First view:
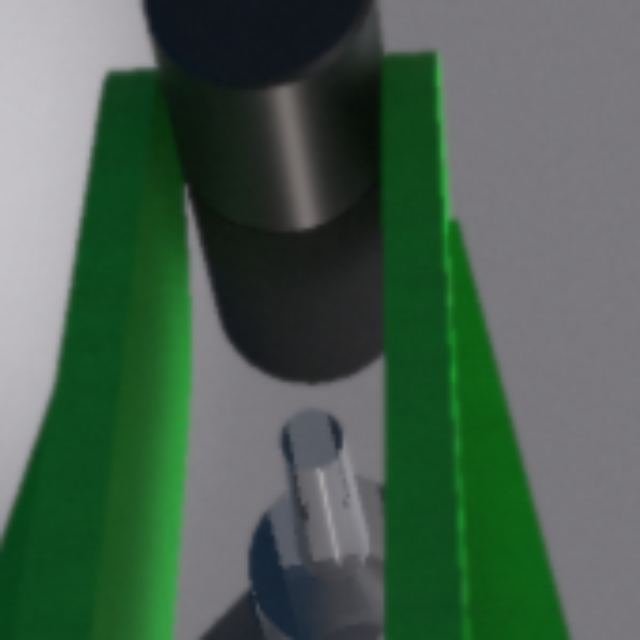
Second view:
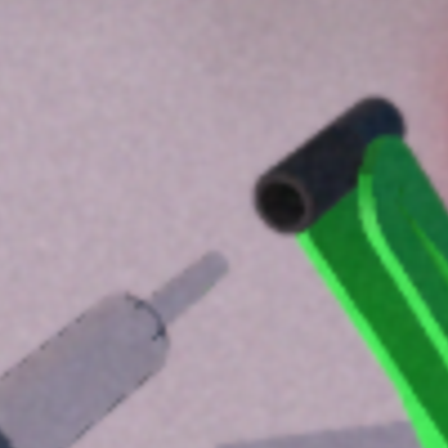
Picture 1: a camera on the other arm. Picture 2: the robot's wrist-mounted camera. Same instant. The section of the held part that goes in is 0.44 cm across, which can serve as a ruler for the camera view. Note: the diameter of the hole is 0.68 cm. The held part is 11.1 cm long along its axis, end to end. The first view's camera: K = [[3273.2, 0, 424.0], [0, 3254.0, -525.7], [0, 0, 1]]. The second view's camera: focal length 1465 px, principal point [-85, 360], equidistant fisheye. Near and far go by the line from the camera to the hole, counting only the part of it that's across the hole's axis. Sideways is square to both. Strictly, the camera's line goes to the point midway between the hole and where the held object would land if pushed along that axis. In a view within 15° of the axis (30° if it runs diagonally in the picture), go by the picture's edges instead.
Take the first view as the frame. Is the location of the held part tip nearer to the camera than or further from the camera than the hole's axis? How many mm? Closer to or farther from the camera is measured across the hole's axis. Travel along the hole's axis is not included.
further, 0.4 mm
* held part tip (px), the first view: [311, 439]
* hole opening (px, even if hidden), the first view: [313, 292]
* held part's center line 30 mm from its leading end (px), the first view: [346, 608]
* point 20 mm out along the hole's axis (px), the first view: [339, 434]
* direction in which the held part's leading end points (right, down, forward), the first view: [-0.04, -0.59, -0.80]
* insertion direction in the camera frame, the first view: [-0.04, -0.59, -0.80]
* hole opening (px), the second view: [282, 204]
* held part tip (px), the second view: [217, 263]
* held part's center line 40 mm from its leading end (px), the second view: [31, 414]
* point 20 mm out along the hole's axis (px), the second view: [210, 262]
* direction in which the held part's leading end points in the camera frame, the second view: [0.64, -0.45, 0.63]
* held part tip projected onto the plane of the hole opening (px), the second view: [291, 202]
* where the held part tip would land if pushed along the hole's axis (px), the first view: [281, 291]
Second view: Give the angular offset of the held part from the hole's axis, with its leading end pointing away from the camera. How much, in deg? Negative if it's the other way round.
0
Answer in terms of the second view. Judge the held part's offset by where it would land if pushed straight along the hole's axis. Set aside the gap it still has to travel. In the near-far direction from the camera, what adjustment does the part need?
Move it farther from the camera.
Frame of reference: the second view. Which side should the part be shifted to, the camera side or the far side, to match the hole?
The far side, 1.5 mm.
